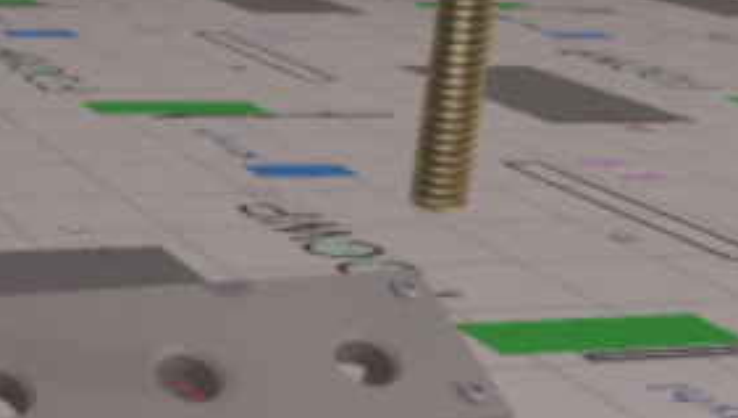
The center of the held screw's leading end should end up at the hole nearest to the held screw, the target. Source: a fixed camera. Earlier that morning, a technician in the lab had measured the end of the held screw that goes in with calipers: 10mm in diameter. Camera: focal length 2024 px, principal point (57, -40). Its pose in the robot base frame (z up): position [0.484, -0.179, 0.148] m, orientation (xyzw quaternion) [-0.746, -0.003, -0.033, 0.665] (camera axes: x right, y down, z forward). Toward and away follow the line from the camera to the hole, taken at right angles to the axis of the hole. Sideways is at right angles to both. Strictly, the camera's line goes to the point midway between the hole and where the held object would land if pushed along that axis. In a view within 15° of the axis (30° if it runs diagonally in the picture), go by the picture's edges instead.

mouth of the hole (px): (366, 358)
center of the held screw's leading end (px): (437, 202)
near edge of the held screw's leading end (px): (431, 212)
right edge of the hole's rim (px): (396, 371)
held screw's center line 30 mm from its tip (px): (462, 29)
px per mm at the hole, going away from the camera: 3.6
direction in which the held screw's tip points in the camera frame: [-0.08, 0.96, 0.28]
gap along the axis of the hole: 35 mm
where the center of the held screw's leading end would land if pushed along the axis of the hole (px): (371, 357)
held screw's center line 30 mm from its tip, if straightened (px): (499, 56)
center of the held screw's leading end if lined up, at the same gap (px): (432, 202)
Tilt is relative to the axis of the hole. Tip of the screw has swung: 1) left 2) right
2
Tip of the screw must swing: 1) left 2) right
1
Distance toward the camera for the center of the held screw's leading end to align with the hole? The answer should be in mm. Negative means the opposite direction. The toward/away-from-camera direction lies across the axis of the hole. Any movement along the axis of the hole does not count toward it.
1
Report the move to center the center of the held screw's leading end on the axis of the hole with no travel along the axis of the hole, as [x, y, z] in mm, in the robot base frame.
[-0.9, -0.3, 0.0]
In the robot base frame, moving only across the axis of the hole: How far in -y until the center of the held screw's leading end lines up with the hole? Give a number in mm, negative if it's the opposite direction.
0
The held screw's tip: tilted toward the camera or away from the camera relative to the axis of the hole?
toward
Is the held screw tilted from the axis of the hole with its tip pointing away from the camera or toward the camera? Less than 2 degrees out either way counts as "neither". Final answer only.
toward
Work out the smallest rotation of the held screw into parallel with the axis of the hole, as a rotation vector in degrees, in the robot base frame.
[16, 8, 1]
